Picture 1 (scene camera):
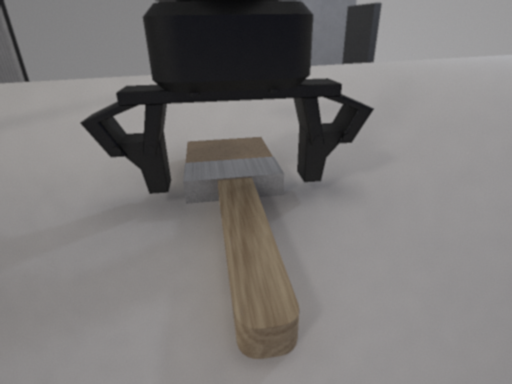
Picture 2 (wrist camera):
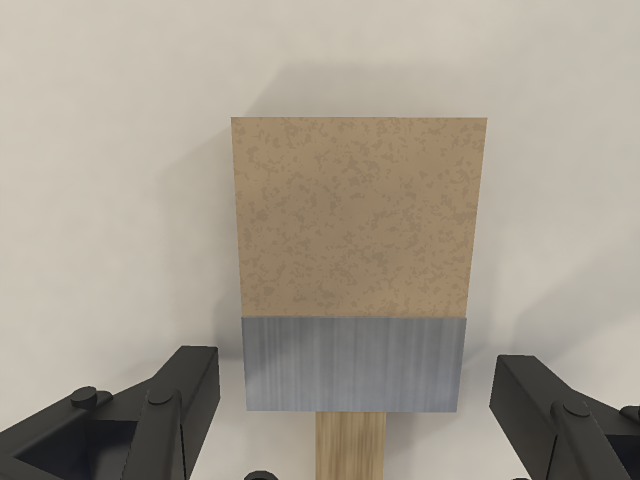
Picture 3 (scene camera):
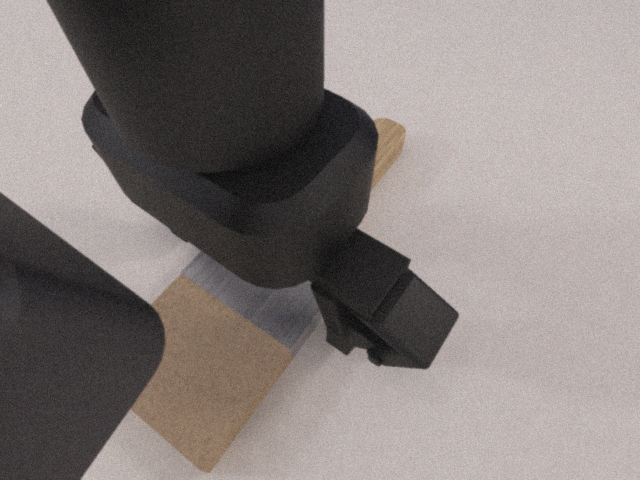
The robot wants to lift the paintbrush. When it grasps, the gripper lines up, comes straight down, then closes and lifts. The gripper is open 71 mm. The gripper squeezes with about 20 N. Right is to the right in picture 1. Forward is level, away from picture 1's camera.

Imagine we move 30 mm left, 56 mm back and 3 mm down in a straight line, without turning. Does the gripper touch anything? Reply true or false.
true
